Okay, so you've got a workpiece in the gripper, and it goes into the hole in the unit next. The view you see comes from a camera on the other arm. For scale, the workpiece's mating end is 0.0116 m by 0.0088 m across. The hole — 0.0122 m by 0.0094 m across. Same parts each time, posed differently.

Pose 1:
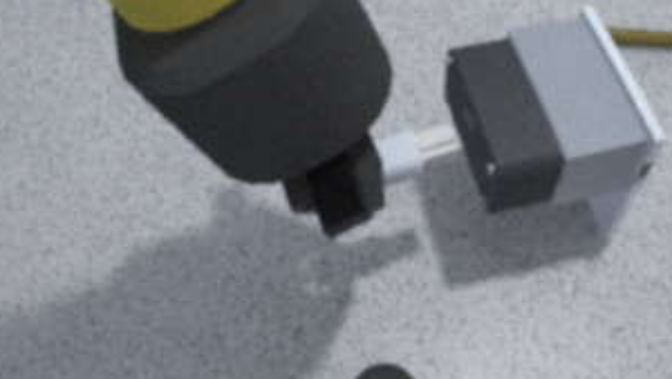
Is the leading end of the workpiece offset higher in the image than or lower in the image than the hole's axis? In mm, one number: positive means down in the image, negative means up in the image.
6.4

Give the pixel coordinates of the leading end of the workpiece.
[454, 140]

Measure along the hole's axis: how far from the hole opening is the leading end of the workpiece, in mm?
8.1 mm

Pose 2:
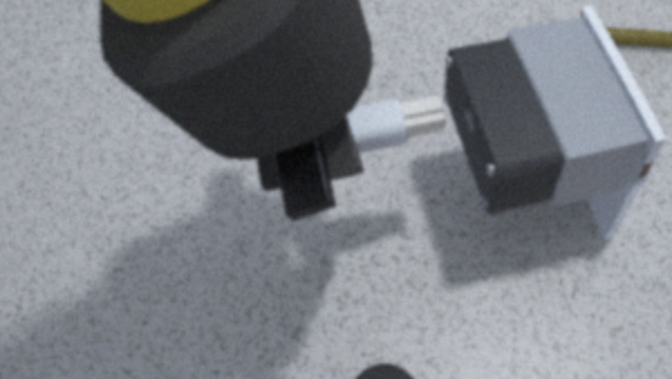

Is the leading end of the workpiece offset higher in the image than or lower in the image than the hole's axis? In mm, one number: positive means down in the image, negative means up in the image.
-4.7

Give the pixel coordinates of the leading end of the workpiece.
[440, 112]

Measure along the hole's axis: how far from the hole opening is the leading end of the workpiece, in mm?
10.6 mm

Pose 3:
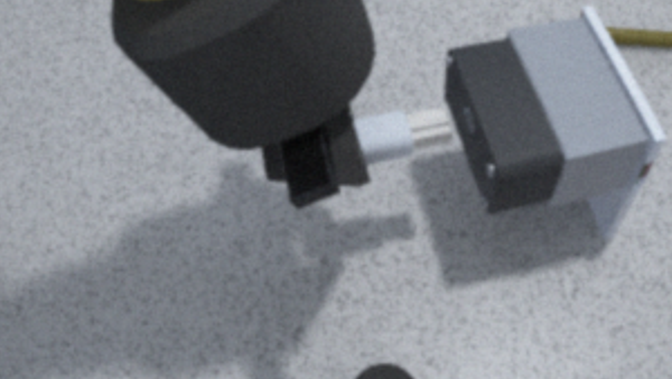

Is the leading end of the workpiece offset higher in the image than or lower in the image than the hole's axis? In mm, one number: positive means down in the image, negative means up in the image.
0.0

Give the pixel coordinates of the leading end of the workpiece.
[446, 124]

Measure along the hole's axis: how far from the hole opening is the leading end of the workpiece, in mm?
8.8 mm

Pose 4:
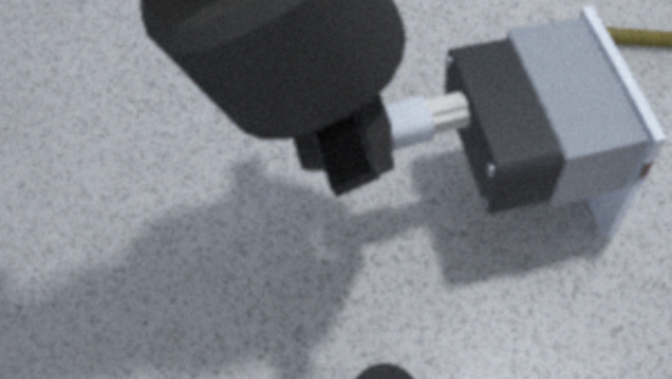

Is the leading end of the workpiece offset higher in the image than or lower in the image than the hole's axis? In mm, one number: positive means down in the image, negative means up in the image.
-4.6

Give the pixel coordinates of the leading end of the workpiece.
[465, 108]

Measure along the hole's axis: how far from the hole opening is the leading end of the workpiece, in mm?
0.5 mm

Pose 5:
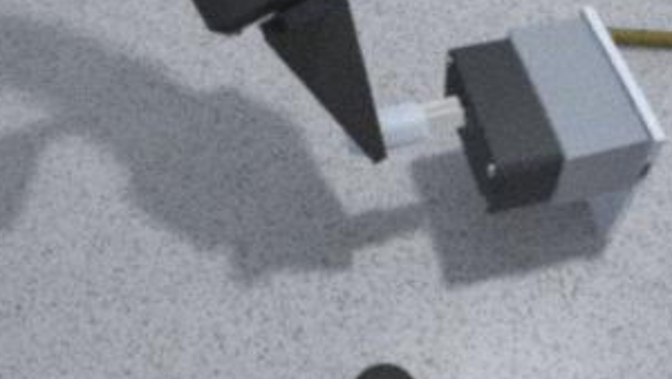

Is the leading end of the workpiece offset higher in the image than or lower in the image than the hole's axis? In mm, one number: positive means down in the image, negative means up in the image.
-3.9

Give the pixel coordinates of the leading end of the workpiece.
[459, 111]

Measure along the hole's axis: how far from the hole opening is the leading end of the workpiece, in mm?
2.9 mm

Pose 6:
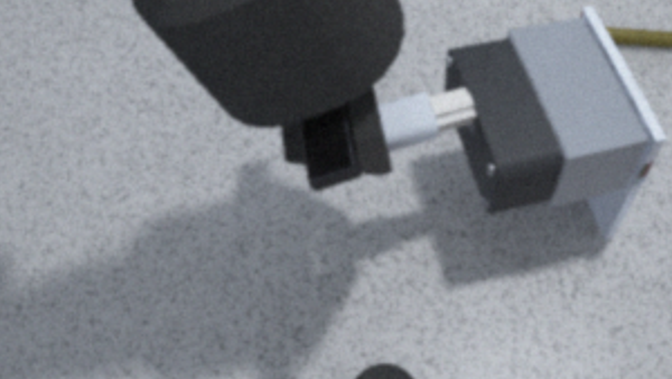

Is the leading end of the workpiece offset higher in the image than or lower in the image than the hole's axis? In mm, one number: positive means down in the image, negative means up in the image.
-5.4

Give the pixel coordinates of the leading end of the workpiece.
[469, 105]

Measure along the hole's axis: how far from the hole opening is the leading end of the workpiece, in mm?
0.6 mm

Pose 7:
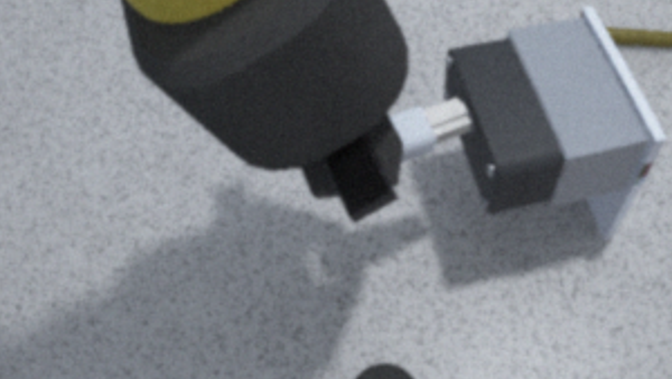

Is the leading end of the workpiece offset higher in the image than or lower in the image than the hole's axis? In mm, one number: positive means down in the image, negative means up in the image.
-2.5

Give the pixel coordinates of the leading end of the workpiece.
[463, 114]

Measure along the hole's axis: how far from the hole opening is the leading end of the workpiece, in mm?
3.0 mm

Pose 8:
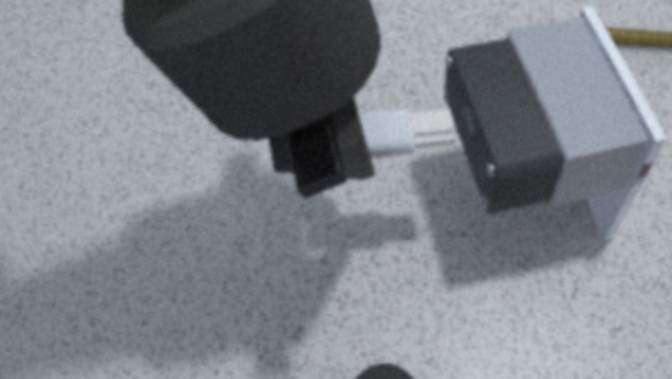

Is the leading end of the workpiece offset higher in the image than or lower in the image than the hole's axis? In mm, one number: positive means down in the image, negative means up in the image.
1.1

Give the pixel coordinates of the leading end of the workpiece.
[452, 126]

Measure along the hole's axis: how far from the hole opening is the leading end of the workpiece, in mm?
7.4 mm
